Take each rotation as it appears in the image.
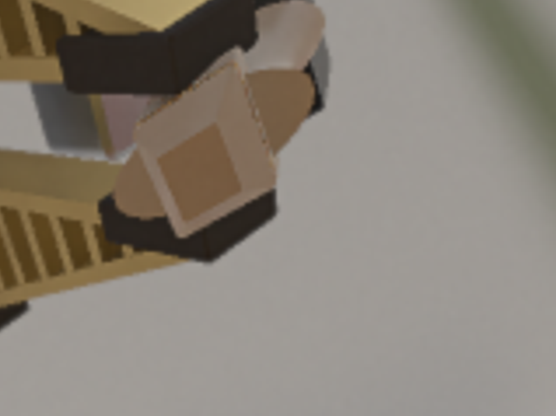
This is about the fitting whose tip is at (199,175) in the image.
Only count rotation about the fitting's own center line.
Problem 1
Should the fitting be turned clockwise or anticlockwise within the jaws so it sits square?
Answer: Clockwise
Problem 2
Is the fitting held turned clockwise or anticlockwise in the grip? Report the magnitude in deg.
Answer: 14 degrees anticlockwise
